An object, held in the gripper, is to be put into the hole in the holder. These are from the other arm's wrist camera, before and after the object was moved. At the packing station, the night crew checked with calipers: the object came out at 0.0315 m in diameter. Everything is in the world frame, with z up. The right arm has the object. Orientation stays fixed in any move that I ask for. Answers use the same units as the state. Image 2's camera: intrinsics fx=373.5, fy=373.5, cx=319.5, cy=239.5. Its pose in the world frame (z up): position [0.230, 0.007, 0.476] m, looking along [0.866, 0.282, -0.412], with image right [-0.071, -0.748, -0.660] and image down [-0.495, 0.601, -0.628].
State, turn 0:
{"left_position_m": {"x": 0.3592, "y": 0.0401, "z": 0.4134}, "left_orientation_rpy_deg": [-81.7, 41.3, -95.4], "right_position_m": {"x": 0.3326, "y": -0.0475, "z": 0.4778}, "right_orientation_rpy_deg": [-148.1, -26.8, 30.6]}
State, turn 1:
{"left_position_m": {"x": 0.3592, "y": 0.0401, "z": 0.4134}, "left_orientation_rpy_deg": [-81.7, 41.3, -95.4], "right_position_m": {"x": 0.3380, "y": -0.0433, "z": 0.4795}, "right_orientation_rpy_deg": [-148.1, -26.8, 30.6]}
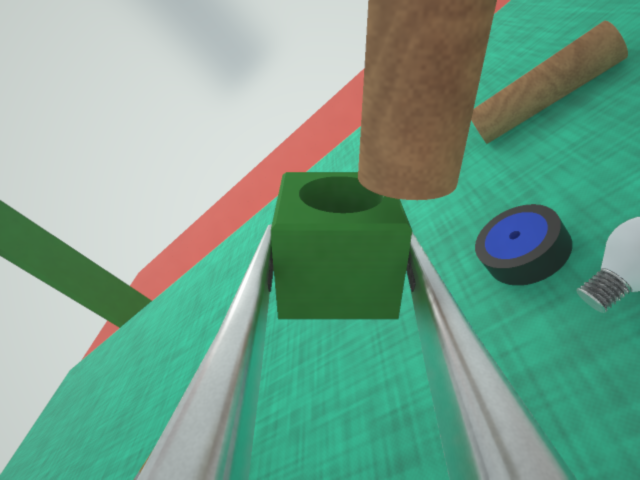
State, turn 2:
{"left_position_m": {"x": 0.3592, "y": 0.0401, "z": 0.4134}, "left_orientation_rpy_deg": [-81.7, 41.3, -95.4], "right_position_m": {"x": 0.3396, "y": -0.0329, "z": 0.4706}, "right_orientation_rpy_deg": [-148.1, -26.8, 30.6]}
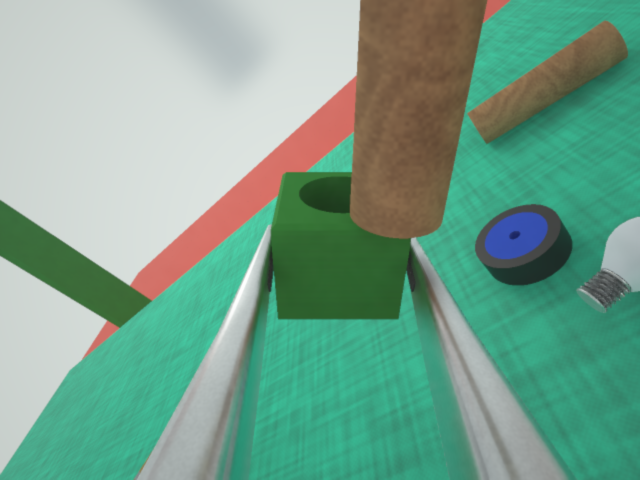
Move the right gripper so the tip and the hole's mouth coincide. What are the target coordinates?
{"x": 0.3578, "y": -0.0209, "z": 0.4822}
